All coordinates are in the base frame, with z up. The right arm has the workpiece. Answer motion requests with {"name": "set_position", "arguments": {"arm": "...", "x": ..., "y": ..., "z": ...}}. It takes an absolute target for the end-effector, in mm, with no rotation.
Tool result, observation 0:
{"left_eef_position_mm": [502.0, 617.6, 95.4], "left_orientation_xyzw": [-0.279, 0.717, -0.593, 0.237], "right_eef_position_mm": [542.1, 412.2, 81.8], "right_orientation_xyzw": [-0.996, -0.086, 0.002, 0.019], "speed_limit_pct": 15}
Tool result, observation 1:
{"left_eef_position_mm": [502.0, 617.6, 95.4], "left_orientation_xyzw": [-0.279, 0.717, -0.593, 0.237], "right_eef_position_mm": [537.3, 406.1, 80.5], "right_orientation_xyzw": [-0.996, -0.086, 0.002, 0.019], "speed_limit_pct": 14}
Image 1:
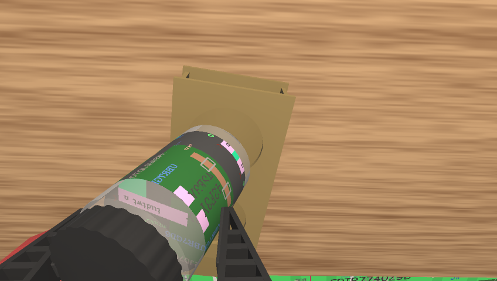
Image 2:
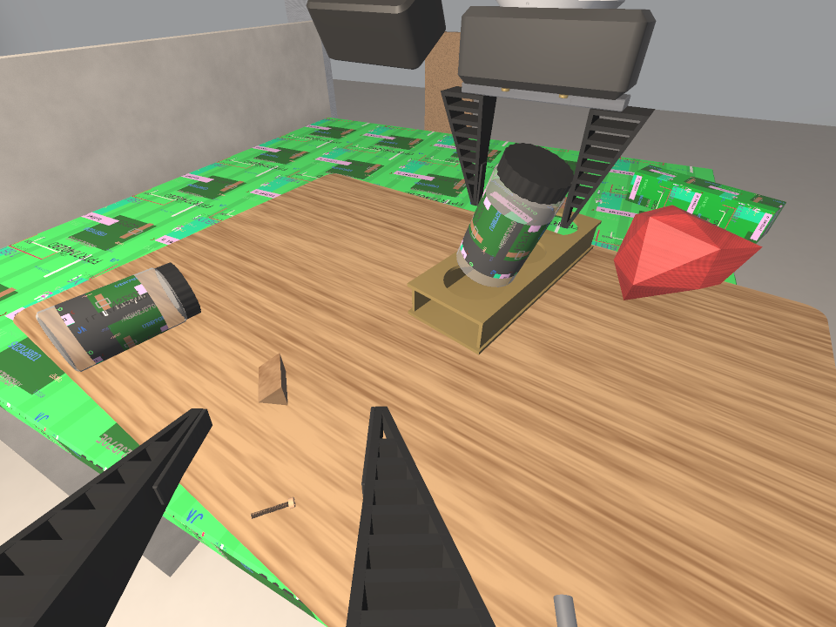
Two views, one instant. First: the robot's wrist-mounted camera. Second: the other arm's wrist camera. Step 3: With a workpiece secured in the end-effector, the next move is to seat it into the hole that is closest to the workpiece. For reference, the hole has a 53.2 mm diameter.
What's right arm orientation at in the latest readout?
[-0.996, -0.086, 0.002, 0.019]
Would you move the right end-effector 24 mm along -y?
{"name": "set_position", "arguments": {"arm": "right", "x": 537.3, "y": 382.1, "z": 80.5}}
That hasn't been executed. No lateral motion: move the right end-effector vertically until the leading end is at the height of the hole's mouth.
{"name": "set_position", "arguments": {"arm": "right", "x": 537.3, "y": 406.1, "z": 64.5}}
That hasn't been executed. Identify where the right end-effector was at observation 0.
[542.1, 412.2, 81.8]
